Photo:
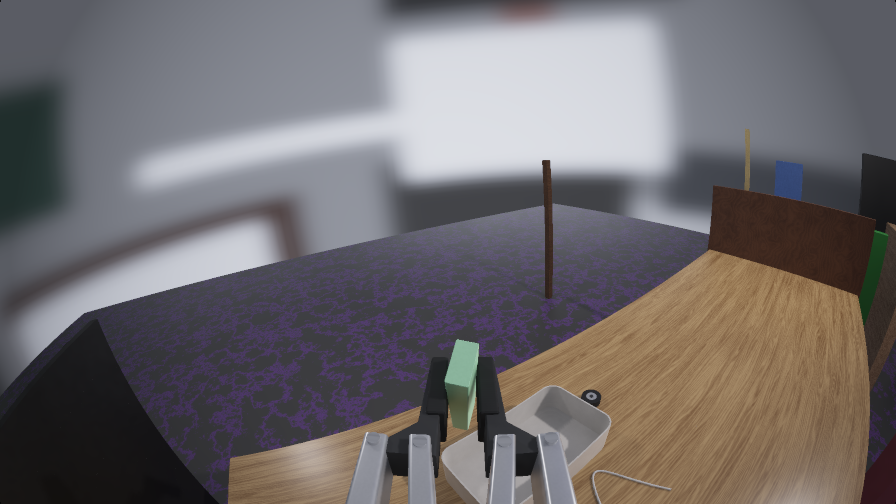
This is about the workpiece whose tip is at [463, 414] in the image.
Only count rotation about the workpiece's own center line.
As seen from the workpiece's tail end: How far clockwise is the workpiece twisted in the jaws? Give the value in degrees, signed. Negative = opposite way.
13
